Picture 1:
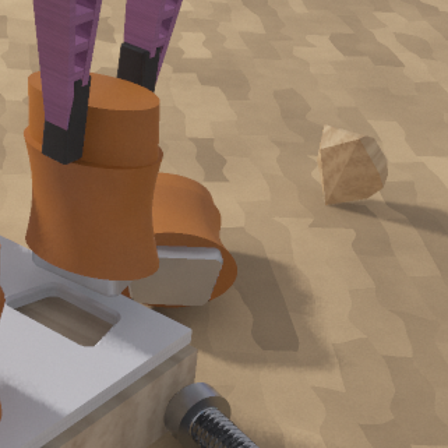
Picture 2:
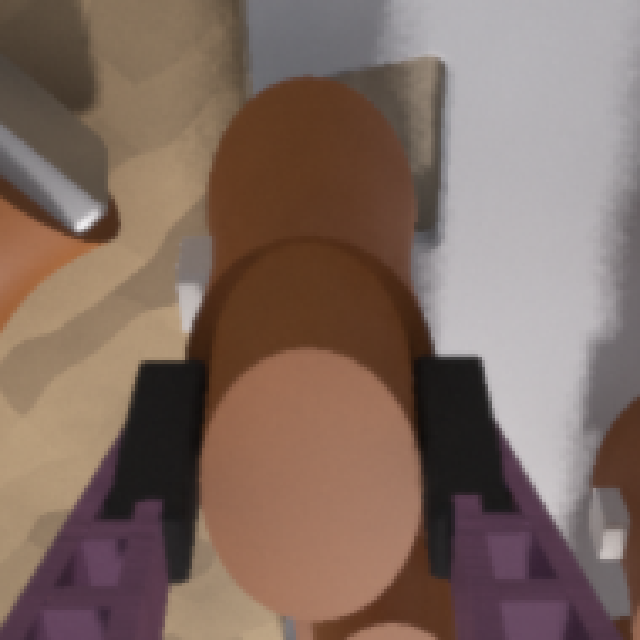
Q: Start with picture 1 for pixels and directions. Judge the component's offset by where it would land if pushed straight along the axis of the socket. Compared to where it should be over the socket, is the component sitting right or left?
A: right
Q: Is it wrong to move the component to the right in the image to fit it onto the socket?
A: Yes
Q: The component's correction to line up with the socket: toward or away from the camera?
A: Toward
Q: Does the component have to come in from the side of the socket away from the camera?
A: Yes
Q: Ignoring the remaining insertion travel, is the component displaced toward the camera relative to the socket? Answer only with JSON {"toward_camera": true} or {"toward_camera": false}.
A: {"toward_camera": false}
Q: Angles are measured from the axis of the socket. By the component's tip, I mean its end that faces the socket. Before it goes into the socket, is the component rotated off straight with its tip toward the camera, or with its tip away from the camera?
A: It's rotated with its tip toward the camera.
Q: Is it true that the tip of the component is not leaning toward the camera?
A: No
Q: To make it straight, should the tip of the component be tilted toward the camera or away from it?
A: The tip should be tilted 1.6° away from the camera.
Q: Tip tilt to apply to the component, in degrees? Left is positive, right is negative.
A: +2.7°
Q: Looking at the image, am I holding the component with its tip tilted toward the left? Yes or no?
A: No
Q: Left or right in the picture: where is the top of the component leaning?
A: Left
